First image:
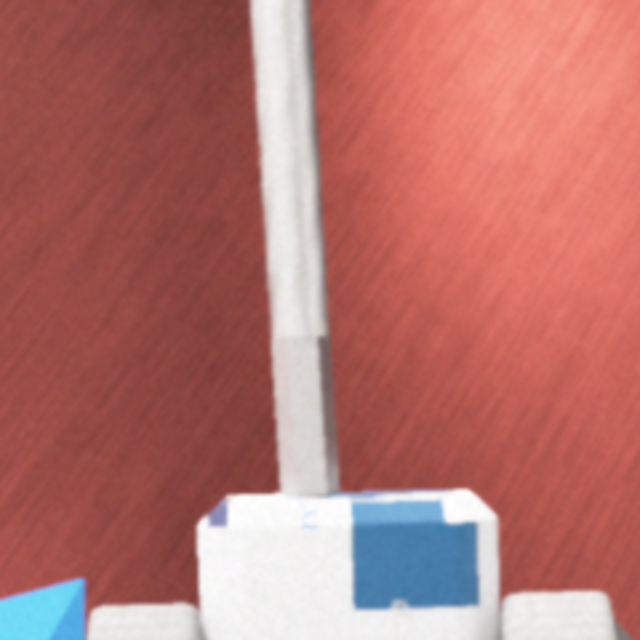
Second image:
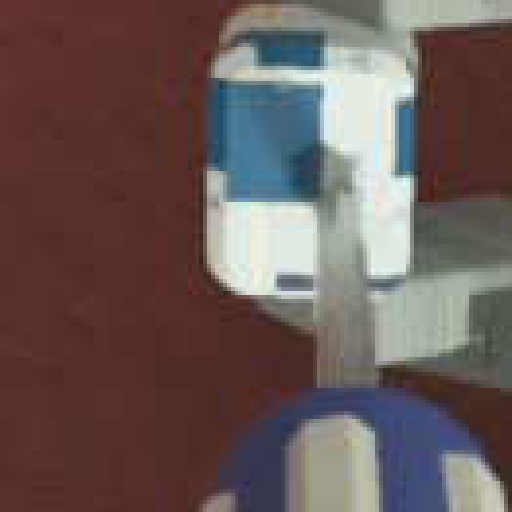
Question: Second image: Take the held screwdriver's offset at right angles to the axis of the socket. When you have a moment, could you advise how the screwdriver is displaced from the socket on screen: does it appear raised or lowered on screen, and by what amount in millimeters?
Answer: Lowered, 2.6 mm
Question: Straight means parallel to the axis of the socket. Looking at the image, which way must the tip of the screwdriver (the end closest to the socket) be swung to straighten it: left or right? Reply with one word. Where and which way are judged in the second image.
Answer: right
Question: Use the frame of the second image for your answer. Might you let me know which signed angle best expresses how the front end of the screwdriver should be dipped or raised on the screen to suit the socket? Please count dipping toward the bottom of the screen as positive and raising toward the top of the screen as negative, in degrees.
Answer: +1.7°
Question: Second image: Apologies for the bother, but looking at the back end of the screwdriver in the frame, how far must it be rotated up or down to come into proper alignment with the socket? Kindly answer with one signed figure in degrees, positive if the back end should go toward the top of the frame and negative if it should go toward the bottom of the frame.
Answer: +1.7°
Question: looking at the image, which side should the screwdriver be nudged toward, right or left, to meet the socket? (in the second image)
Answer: left
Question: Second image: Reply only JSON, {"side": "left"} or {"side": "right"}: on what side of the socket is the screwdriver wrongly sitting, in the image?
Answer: {"side": "right"}
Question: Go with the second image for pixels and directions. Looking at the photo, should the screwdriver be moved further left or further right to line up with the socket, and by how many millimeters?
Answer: Further left, 1.2 mm
